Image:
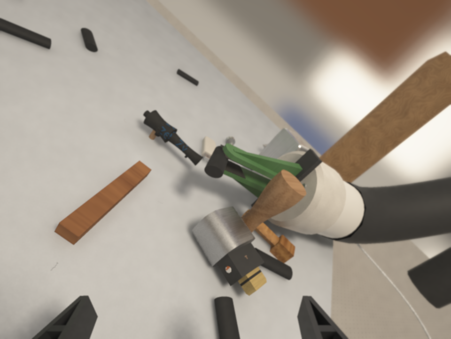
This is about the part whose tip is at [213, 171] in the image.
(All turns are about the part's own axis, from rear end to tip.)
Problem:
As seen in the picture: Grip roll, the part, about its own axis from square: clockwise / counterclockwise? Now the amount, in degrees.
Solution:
19° counterclockwise
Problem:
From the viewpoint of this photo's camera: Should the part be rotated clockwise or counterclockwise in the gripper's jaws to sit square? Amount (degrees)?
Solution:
19° clockwise
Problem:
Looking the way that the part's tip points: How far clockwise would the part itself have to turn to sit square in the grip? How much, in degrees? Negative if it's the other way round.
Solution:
-19
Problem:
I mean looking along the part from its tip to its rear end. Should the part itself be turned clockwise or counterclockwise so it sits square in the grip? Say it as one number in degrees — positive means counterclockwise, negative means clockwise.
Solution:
-19
